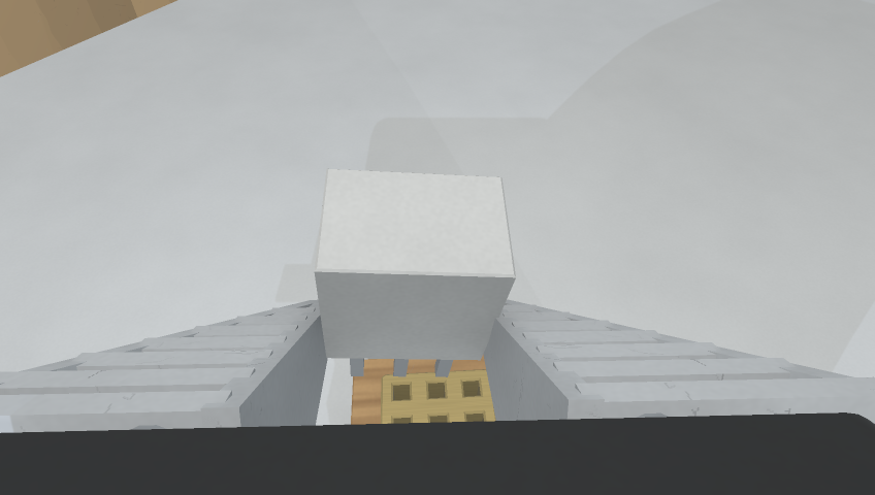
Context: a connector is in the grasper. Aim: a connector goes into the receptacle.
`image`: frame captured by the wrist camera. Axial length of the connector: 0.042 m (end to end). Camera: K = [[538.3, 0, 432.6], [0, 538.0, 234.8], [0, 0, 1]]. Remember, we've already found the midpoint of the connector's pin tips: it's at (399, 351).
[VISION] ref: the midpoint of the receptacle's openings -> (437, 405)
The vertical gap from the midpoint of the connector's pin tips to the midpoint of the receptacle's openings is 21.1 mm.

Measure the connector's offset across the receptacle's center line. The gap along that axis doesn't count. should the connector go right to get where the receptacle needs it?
yes
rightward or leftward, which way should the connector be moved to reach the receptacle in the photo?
rightward
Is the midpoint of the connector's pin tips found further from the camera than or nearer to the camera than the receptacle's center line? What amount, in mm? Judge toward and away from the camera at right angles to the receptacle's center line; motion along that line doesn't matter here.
1 mm further
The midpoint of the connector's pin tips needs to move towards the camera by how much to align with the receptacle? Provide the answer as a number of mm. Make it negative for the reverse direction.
1
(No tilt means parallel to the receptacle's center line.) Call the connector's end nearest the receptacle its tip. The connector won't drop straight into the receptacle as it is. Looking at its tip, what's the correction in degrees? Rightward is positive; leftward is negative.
+6°
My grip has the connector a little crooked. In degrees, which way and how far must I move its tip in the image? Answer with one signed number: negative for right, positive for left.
-6°
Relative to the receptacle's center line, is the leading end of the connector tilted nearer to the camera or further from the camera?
further
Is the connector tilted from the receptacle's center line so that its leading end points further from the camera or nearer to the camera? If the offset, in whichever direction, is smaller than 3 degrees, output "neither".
further
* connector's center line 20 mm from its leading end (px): (406, 300)
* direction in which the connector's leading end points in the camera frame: [-0.10, 0.59, 0.80]
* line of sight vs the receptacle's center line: 27 degrees
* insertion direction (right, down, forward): [0.00, 0.70, 0.71]
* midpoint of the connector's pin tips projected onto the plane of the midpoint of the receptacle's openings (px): (404, 402)
